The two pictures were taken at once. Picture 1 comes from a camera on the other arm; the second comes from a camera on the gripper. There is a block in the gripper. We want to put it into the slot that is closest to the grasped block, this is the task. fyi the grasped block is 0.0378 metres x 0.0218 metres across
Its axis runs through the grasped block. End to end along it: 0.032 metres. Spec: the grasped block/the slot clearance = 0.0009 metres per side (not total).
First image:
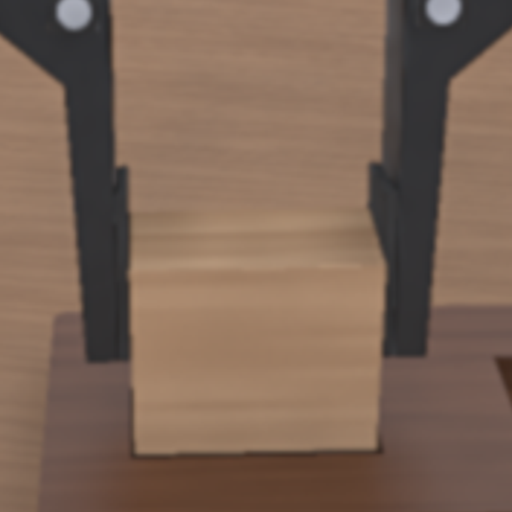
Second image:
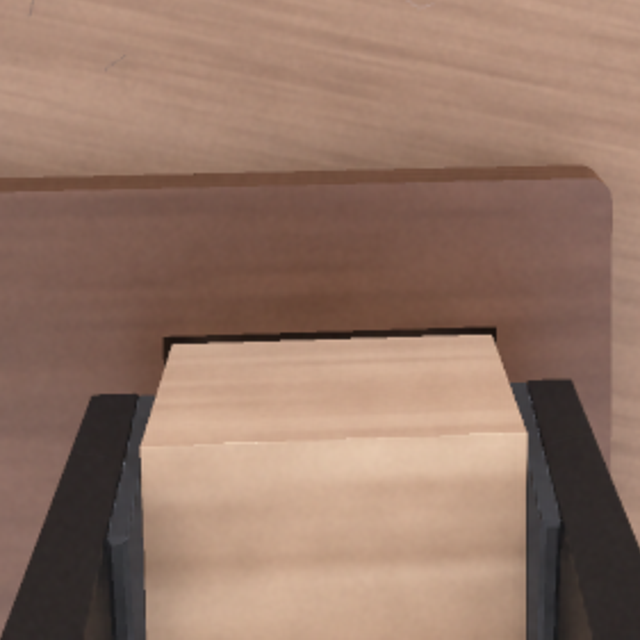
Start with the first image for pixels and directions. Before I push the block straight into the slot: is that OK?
Yes. It's lined up and straight, so push it straight in.
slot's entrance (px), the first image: (253, 418)
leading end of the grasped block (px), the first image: (251, 417)
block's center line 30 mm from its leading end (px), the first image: (253, 247)
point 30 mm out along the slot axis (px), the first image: (255, 248)
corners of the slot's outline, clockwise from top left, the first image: (131, 386), (366, 381), (383, 453), (131, 458)
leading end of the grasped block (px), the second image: (334, 427)
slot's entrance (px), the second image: (332, 427)
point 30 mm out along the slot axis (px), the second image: (333, 539)
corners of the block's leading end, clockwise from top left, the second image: (172, 344), (491, 334), (492, 509), (176, 522)
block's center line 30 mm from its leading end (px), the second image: (336, 539)
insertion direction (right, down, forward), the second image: [-0.08, -0.11, 0.99]
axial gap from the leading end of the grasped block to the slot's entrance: 0.2 mm
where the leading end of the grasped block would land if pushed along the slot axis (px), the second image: (334, 427)
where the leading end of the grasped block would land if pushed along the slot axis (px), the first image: (251, 418)
